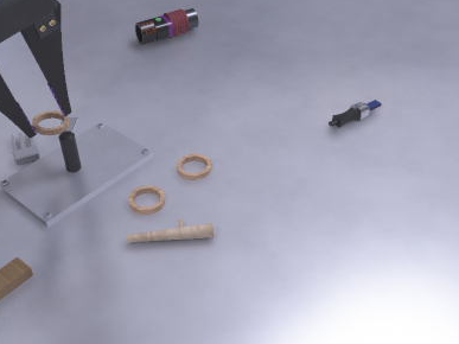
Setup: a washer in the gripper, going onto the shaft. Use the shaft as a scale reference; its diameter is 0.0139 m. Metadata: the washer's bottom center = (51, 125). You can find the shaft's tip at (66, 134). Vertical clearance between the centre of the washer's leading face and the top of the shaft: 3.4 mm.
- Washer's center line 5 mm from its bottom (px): (50, 120)
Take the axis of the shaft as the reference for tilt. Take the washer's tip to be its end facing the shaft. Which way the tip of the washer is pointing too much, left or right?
It points too much to the left.
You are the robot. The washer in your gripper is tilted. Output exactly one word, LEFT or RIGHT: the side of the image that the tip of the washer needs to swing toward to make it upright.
RIGHT
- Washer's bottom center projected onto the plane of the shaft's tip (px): (51, 128)
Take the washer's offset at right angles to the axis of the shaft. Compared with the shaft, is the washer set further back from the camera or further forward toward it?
Further back
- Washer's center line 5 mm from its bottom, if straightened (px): (49, 120)
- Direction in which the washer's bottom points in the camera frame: [-0.01, 0.74, 0.67]
